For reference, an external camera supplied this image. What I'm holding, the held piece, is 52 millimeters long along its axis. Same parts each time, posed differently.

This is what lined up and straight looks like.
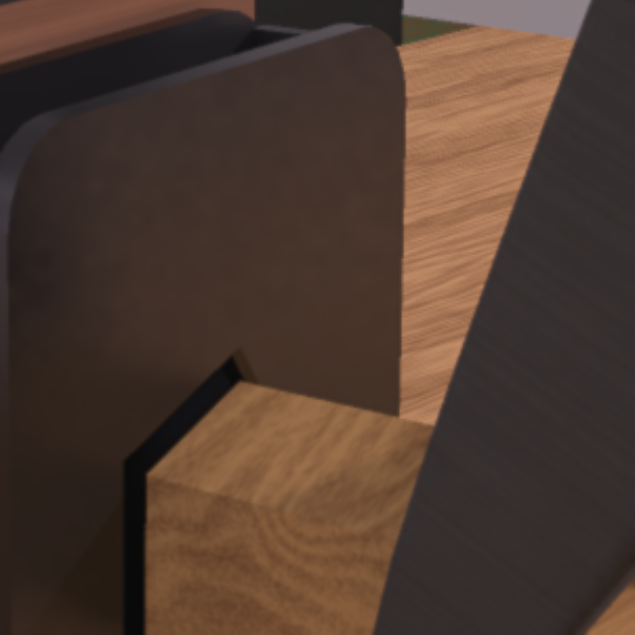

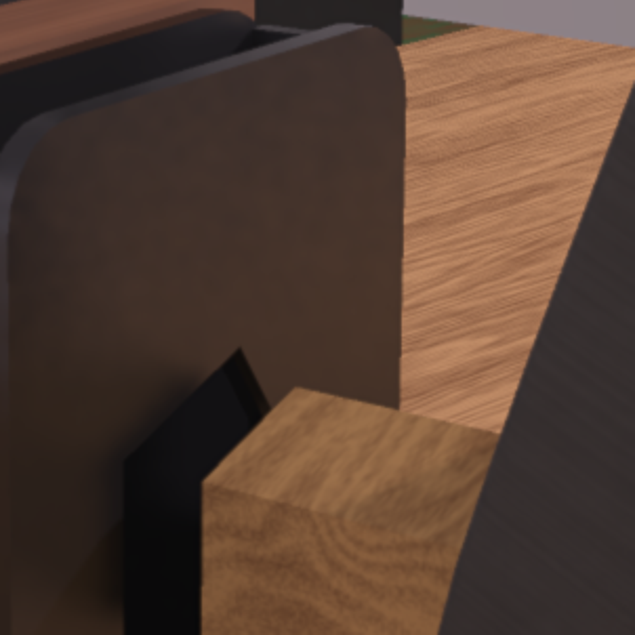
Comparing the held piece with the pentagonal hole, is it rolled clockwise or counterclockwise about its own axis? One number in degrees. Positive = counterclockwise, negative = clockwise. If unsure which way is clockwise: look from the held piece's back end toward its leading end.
0

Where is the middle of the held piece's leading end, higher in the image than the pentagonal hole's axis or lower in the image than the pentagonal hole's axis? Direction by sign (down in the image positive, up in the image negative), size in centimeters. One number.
-0.1

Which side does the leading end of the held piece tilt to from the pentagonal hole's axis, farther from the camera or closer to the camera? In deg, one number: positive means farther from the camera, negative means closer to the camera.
0

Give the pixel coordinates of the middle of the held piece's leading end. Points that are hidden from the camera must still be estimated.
(269, 530)

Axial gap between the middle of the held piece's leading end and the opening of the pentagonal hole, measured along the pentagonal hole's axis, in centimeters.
0.7 cm

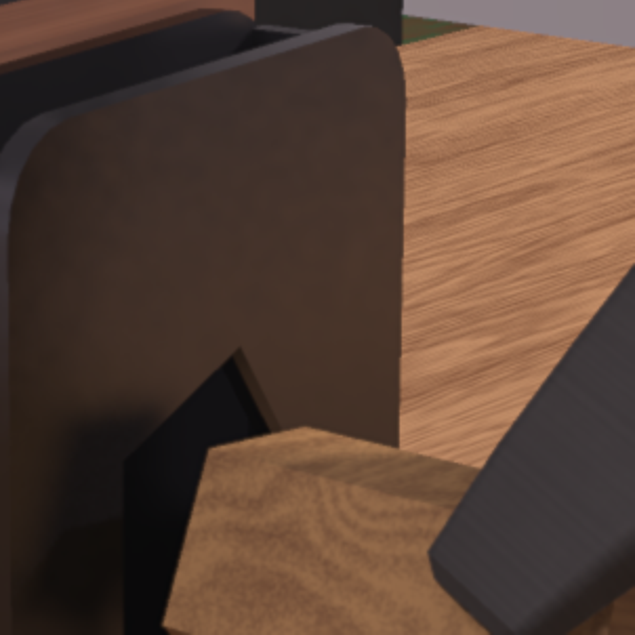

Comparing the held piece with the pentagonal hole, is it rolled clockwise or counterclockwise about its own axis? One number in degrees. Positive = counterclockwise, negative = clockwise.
-26

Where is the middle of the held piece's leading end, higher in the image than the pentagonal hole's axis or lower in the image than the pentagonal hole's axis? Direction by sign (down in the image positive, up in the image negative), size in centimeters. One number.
0.3

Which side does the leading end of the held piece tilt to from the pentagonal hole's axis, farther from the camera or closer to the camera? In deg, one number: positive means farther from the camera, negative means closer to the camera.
0

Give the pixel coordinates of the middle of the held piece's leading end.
(247, 556)

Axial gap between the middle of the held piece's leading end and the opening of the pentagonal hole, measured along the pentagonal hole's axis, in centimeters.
1.0 cm

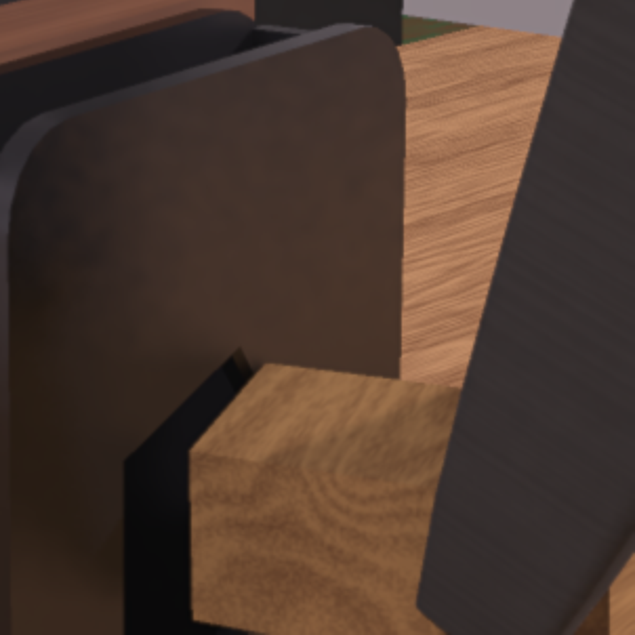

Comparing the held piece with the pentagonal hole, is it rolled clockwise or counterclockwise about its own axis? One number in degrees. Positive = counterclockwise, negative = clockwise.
-3

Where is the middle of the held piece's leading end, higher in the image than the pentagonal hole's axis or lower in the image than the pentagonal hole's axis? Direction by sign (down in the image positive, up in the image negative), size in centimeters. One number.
-0.3

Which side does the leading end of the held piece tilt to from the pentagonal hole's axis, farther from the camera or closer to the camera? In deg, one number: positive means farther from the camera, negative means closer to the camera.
-4

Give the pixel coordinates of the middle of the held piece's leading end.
(247, 505)

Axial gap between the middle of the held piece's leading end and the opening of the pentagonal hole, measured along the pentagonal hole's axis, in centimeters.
0.2 cm

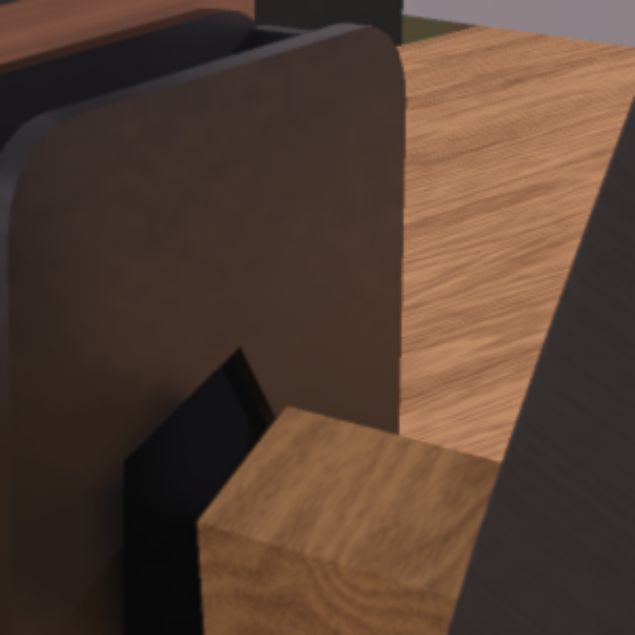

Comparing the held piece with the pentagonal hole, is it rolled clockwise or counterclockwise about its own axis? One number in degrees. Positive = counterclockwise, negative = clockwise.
8

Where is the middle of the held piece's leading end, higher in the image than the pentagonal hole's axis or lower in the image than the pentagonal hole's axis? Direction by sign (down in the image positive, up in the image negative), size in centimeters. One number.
0.1

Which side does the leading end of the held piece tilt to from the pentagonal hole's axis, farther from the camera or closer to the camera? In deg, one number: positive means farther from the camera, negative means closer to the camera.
-1

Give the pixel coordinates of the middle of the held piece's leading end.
(269, 548)

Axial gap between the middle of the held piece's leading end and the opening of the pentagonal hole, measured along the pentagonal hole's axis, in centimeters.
0.7 cm

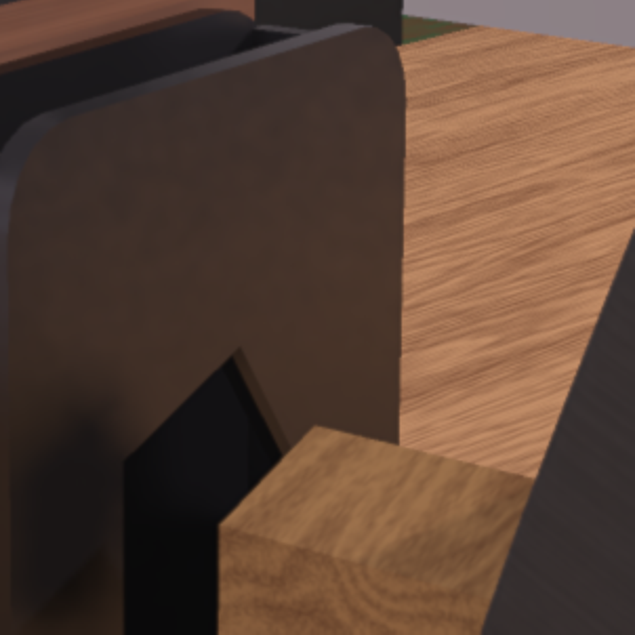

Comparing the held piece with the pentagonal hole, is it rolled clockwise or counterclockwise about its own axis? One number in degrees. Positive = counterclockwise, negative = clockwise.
0

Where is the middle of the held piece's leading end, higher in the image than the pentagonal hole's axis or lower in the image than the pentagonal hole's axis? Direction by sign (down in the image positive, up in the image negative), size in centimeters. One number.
0.4

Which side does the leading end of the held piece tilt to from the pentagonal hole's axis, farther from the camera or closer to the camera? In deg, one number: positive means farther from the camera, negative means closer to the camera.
0

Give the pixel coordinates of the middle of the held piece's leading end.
(287, 574)

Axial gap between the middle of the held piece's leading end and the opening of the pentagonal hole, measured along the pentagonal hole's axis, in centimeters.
1.5 cm

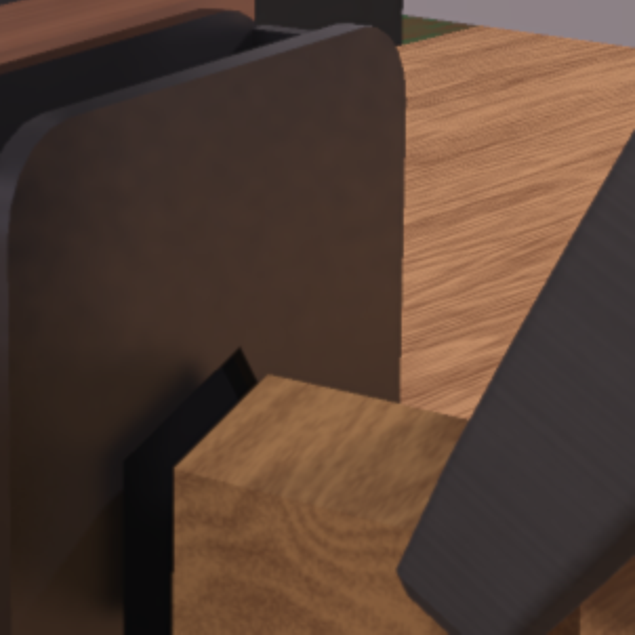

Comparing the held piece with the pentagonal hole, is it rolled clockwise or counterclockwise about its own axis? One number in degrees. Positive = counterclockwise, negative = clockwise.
0

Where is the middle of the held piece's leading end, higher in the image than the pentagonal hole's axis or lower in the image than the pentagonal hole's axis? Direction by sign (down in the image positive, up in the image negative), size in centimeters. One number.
-0.2

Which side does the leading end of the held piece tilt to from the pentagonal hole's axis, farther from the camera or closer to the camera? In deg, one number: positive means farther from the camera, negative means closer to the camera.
0

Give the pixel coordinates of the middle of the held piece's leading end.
(241, 518)

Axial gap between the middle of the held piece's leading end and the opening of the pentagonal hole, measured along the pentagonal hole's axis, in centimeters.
0.5 cm

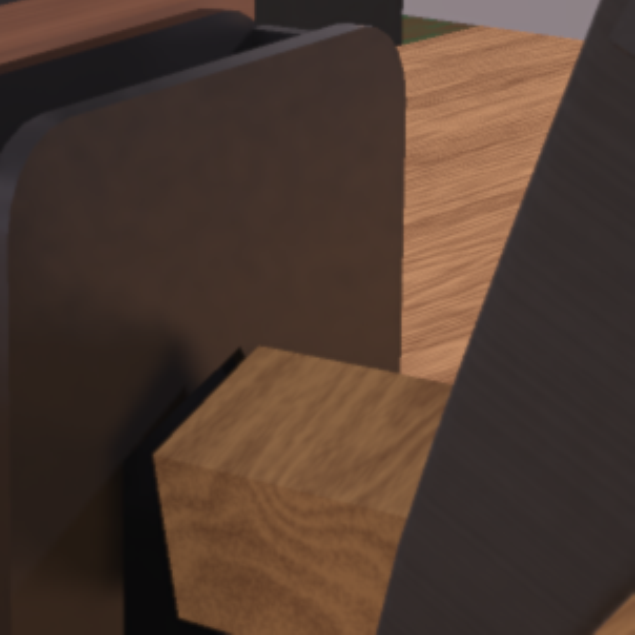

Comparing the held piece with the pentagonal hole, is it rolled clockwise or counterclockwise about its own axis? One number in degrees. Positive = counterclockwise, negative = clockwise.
7

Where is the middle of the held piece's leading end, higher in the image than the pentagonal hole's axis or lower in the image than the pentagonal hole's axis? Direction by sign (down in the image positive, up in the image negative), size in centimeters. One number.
-0.5

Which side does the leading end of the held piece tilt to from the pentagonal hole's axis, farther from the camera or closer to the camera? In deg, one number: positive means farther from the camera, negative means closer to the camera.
10

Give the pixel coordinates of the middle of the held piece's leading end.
(247, 492)

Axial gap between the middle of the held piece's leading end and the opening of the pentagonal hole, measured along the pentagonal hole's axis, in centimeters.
0.6 cm
